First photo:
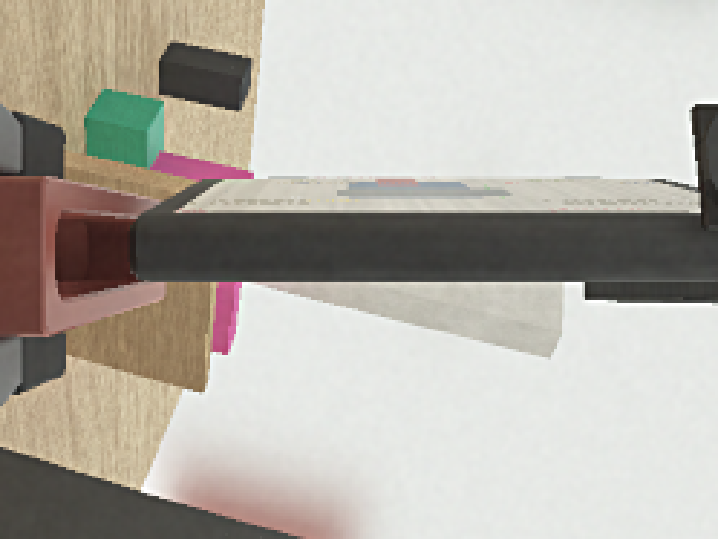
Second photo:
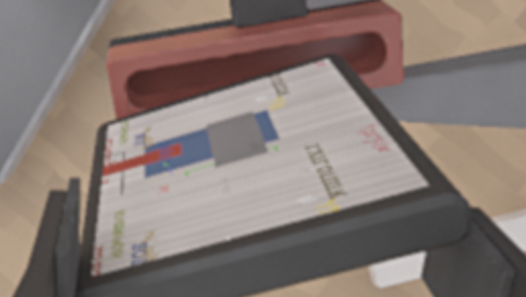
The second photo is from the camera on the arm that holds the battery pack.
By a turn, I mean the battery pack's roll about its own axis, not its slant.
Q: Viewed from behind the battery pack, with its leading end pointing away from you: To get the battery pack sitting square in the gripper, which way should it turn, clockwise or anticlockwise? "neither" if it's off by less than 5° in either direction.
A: clockwise
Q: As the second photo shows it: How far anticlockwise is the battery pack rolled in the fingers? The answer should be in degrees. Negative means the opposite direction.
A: 19.8
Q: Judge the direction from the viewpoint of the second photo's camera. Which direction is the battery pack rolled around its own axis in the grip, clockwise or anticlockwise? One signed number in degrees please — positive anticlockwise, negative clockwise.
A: 19.8
